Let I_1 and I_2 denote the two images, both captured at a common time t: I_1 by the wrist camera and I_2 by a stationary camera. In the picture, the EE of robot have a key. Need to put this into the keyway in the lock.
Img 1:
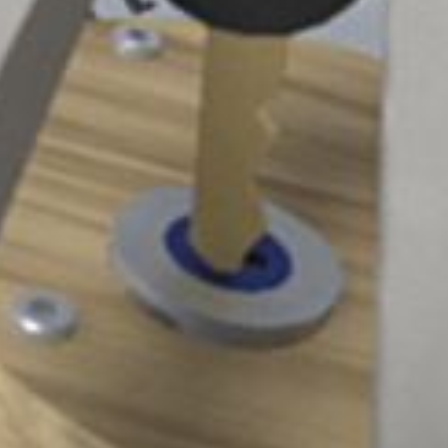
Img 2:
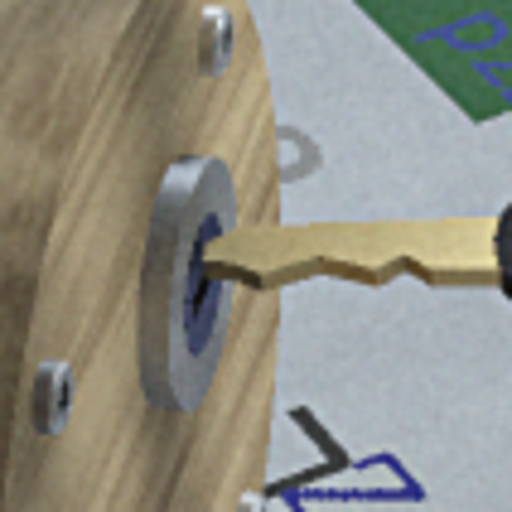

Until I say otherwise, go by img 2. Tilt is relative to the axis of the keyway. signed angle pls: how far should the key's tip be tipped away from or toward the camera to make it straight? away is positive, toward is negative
+6°

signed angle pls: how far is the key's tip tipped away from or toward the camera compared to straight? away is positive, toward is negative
-6°

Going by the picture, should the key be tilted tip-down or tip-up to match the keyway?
tip-up

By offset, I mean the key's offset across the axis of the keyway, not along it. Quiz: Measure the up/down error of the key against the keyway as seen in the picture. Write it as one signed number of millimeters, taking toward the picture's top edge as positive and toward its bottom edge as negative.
+2.3 mm

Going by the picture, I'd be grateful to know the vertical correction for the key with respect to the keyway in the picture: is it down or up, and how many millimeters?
Down, 2.3 mm

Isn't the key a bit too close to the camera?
Yes

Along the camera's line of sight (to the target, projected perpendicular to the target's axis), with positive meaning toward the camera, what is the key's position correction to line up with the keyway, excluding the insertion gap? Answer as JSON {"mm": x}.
{"mm": -1.9}

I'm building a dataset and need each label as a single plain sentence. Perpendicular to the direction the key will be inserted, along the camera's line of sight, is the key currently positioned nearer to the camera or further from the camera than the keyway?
It is positioned nearer to the camera.
